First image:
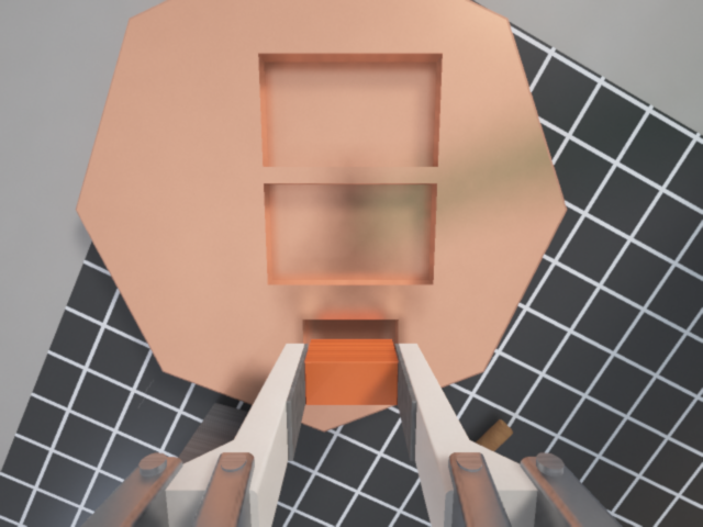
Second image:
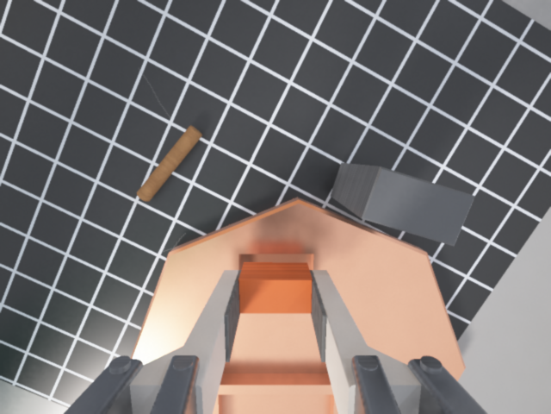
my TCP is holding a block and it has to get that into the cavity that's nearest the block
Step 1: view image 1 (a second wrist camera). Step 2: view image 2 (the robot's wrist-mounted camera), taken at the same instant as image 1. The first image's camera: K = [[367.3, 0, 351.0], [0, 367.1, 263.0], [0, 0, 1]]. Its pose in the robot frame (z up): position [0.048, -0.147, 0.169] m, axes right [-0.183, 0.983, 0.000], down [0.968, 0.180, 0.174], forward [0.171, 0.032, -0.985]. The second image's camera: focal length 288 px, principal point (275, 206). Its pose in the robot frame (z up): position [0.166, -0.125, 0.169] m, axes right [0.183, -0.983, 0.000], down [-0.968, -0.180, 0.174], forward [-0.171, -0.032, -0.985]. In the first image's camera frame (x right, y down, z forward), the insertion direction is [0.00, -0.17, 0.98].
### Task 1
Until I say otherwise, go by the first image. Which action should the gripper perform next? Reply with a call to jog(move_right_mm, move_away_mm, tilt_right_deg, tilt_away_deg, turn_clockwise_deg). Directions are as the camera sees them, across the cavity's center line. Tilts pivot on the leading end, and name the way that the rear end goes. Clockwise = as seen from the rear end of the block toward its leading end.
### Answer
jog(-0.4, -2.0, 0, 0, 0)
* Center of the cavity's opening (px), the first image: (350, 346)
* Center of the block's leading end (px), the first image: (351, 358)
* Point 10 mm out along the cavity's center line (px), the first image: (350, 356)
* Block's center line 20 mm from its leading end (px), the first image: (351, 383)
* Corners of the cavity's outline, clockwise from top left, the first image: (302, 319), (398, 319), (397, 372), (303, 372)
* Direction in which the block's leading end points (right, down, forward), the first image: [0.00, -0.17, 0.98]
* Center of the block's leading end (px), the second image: (275, 277)
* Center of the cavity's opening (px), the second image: (276, 275)
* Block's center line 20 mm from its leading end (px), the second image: (275, 296)
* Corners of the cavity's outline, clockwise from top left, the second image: (238, 254), (313, 254), (312, 296), (239, 296)
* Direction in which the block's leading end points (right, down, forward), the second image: [0.00, -0.17, 0.99]
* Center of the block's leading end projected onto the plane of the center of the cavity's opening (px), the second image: (275, 271)
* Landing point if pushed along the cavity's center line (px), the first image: (351, 351)
